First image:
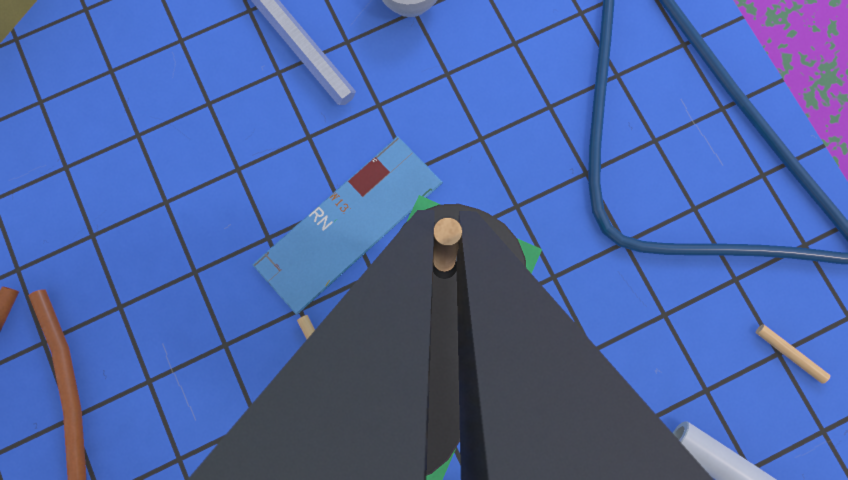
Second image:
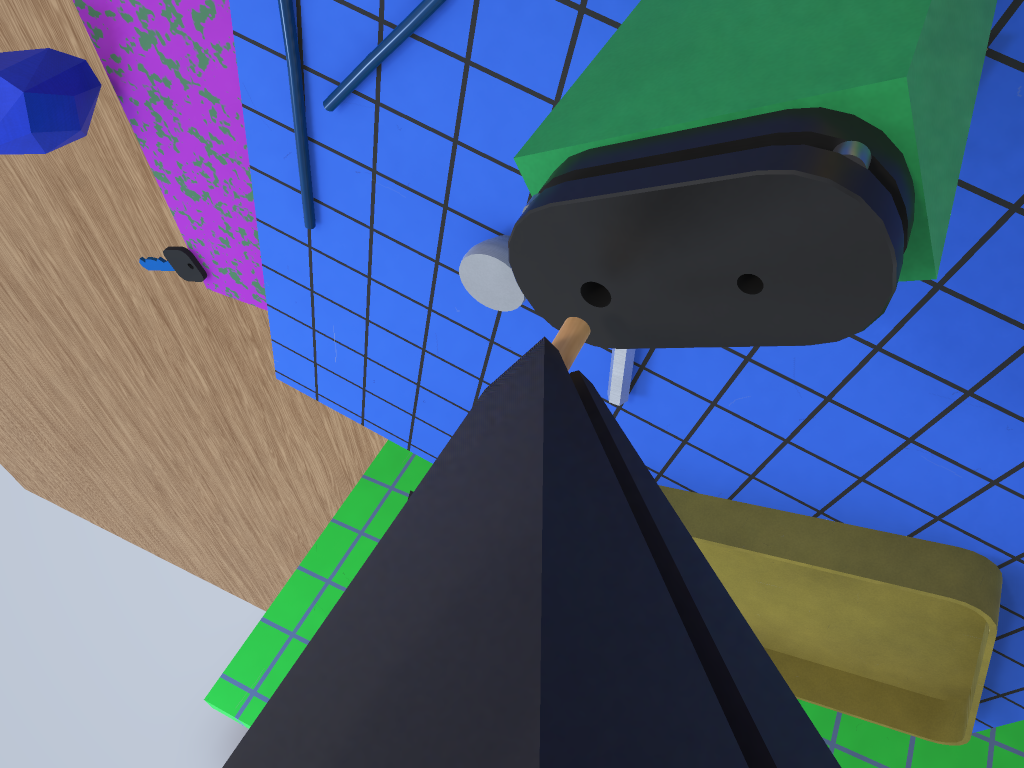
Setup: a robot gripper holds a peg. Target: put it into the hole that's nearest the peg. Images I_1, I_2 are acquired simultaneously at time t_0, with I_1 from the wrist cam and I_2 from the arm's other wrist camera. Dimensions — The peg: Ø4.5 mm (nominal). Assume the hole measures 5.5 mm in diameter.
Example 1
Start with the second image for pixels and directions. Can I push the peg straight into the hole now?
Yes. It's lined up and straight, so guide it straight in.
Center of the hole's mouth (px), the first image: [444, 266]
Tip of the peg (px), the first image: [444, 260]
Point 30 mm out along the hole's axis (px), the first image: [447, 240]
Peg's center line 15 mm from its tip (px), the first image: [445, 247]
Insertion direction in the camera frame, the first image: [0.01, 0.19, 0.98]
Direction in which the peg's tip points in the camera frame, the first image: [0.01, 0.19, 0.98]
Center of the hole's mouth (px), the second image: [595, 294]
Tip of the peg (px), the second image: [577, 327]
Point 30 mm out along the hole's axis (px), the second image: [517, 427]
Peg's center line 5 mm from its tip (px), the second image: [565, 348]
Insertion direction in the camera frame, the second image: [0.44, -0.70, 0.56]
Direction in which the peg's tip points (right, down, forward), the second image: [0.44, -0.70, 0.56]
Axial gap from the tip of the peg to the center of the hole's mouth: 8 mm
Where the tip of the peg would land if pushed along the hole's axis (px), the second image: [596, 295]
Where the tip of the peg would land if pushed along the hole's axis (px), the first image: [443, 266]
